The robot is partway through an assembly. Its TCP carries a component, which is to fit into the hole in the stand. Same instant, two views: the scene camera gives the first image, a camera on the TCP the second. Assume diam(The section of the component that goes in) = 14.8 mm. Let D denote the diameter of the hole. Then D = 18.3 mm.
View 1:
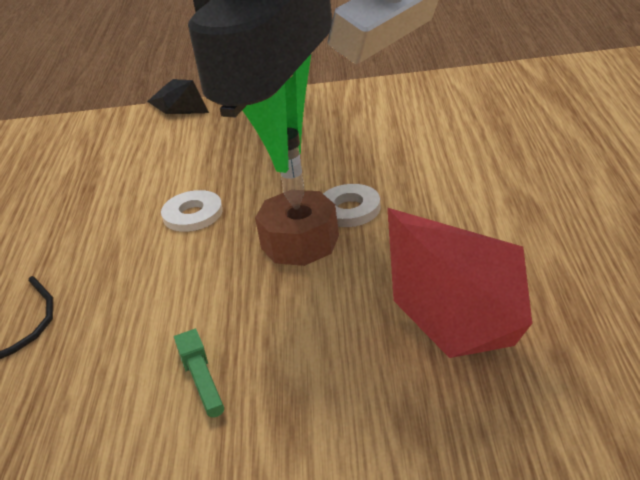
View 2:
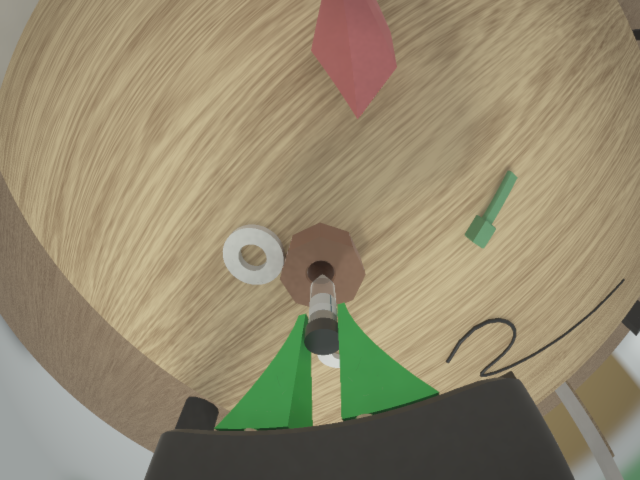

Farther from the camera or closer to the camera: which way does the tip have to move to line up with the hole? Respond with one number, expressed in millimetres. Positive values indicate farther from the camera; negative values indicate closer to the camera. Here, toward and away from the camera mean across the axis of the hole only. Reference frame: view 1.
0
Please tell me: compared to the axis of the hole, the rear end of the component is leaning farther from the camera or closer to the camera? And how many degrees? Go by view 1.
closer, 0.3 degrees
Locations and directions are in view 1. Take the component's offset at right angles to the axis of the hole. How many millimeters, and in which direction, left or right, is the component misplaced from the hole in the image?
1 mm, left
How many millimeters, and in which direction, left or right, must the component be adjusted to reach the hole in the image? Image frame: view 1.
1 mm, right
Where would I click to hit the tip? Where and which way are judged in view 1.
(296, 207)
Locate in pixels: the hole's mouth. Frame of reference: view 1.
(299, 211)
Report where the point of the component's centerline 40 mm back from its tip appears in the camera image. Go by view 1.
(289, 159)
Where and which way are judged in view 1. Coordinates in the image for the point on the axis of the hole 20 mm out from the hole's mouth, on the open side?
(295, 187)
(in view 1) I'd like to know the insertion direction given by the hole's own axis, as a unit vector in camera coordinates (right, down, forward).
[0.11, 0.80, 0.59]
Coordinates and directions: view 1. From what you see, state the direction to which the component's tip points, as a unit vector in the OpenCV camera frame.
[0.10, 0.80, 0.60]
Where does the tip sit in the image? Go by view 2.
(322, 277)
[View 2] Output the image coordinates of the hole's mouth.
(320, 273)
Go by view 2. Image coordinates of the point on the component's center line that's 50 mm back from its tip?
(323, 328)
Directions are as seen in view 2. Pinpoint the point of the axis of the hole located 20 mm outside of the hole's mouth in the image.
(320, 290)
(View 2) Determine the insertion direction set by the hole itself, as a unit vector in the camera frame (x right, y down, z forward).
[0.00, -0.38, 0.92]
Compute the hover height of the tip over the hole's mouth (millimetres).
3 mm
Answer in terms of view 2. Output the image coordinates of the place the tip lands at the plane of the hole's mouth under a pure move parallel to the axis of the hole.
(322, 274)
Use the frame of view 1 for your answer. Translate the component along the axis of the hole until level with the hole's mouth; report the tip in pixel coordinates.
(297, 211)
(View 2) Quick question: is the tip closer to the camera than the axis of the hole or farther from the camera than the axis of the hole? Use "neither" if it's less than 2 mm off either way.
neither
